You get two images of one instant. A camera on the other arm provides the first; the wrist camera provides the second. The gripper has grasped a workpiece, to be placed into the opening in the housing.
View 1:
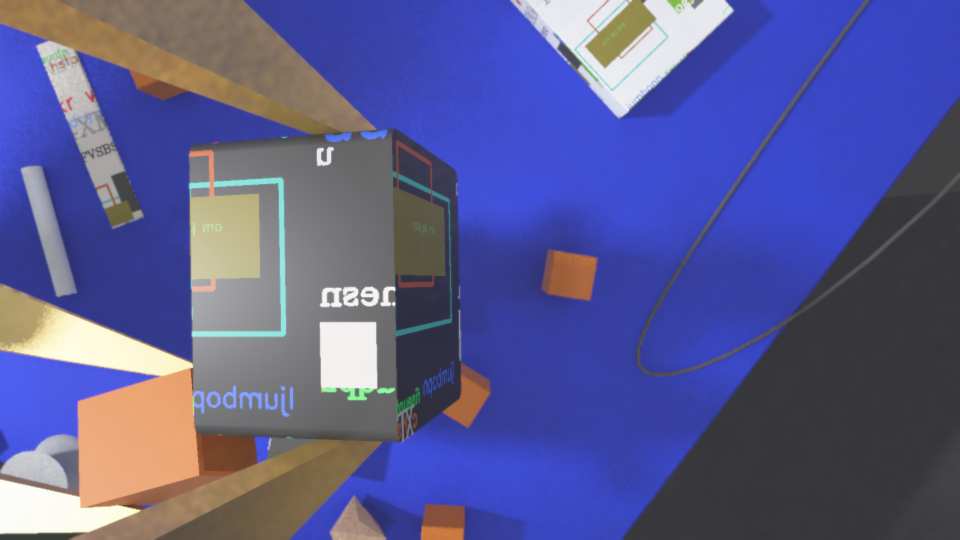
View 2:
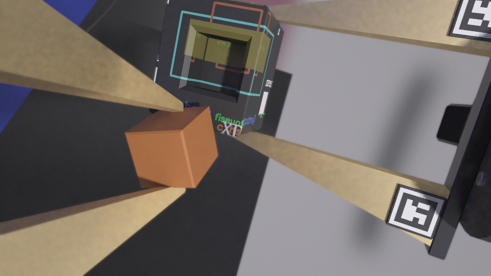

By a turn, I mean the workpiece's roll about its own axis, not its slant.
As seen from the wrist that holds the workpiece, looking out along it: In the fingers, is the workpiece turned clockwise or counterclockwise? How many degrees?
0°

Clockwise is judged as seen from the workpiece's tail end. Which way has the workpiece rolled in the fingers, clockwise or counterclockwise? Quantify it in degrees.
0°

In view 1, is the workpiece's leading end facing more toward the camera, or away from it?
toward
